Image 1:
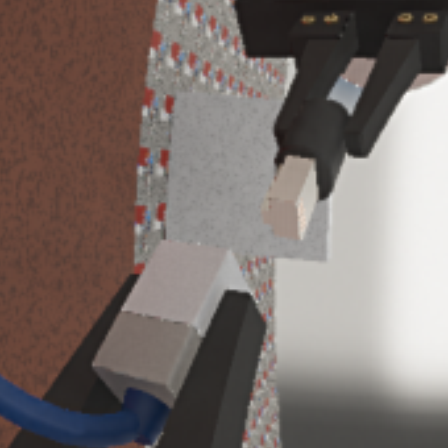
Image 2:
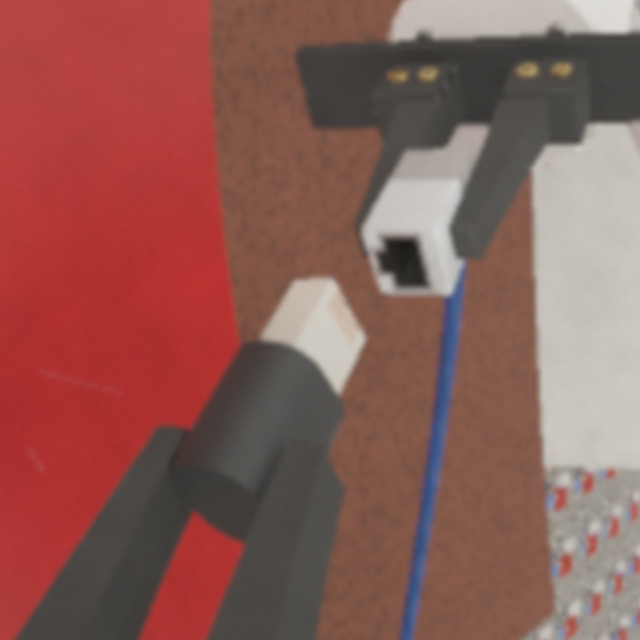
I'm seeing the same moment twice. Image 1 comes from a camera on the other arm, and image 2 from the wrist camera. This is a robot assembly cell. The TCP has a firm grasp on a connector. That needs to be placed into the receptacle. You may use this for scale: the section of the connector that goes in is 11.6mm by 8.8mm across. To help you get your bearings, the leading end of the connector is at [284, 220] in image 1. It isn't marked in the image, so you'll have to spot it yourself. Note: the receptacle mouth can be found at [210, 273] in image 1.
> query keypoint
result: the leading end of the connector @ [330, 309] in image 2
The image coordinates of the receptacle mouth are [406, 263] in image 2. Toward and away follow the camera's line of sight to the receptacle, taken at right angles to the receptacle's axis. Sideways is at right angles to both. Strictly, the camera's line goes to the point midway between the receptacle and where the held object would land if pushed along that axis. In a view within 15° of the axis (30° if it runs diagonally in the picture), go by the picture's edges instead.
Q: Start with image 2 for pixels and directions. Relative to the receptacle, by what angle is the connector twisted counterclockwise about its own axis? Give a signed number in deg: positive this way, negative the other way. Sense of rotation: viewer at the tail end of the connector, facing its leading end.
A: 9.2

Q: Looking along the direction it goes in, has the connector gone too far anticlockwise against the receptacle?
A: Yes

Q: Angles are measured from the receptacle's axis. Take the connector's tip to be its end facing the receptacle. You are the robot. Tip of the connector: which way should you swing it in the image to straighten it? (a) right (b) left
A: b

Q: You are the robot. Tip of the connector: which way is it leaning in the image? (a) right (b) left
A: a

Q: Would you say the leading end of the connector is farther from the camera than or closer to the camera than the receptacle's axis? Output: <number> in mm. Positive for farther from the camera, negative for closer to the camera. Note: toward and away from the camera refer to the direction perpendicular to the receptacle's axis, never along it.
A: -12.2
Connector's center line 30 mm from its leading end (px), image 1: [319, 137]
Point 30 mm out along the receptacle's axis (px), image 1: [267, 164]
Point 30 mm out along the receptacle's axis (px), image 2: [354, 383]
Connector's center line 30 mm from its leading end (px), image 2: [247, 469]
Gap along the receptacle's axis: 28.9 mm
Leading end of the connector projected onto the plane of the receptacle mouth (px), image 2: [389, 196]
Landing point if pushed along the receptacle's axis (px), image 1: [238, 325]
